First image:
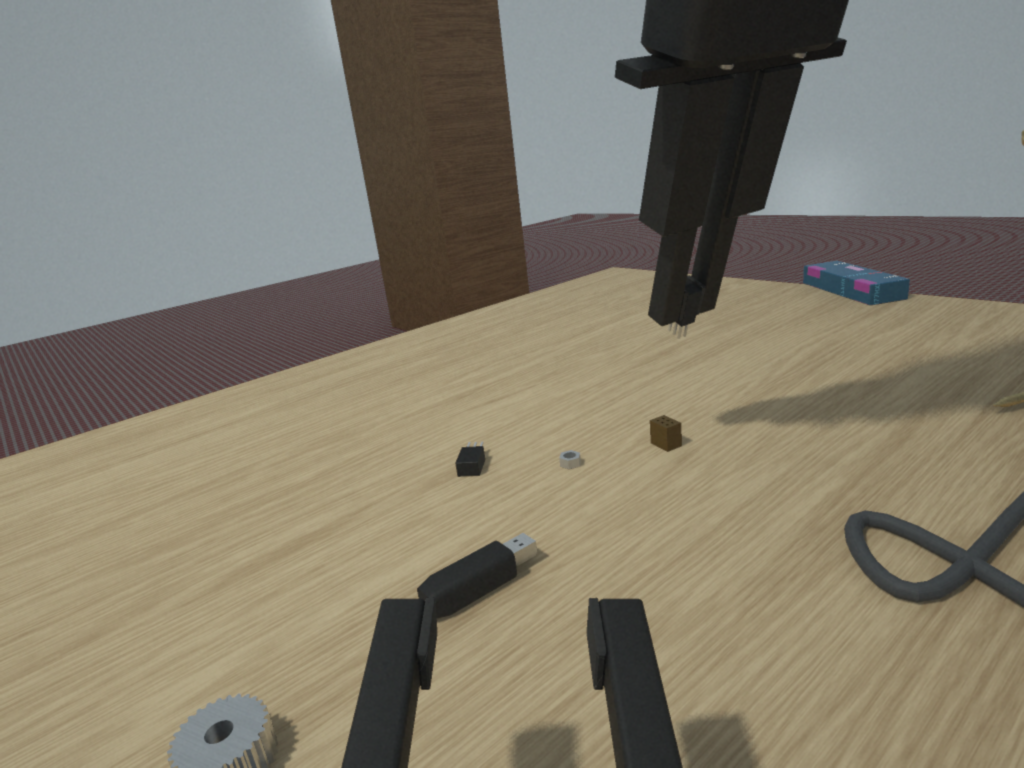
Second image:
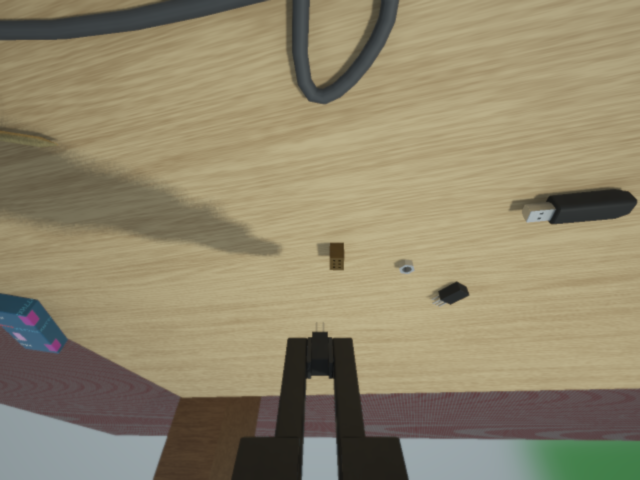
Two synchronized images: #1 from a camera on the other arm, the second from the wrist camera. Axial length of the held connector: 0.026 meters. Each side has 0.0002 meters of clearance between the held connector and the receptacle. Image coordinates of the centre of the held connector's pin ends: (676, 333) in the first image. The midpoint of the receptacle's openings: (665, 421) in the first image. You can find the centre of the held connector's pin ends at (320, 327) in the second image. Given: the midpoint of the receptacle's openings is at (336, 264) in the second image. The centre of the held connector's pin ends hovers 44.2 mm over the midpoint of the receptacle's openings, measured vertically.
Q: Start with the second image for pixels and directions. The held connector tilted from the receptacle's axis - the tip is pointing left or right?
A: left
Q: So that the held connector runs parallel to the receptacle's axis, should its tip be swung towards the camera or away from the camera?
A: towards
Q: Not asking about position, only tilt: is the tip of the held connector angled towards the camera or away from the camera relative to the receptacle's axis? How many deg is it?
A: 20.6° away
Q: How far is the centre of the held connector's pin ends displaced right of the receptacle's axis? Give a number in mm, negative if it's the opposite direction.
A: -8.8
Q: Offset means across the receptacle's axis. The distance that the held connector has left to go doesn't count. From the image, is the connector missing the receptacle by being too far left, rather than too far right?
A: Yes
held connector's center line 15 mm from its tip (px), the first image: (682, 307)
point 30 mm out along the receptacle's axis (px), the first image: (663, 365)
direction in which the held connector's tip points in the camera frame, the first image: [-0.01, 0.76, 0.65]
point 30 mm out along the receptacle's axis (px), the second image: (336, 305)
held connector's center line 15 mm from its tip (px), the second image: (320, 349)
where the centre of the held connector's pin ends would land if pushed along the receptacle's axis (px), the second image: (323, 263)
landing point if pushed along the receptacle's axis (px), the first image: (679, 416)
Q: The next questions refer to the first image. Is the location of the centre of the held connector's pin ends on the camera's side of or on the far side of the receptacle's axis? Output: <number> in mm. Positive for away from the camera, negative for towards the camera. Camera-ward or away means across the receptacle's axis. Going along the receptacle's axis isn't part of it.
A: 5.5
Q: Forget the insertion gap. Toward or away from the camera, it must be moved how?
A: Toward the camera
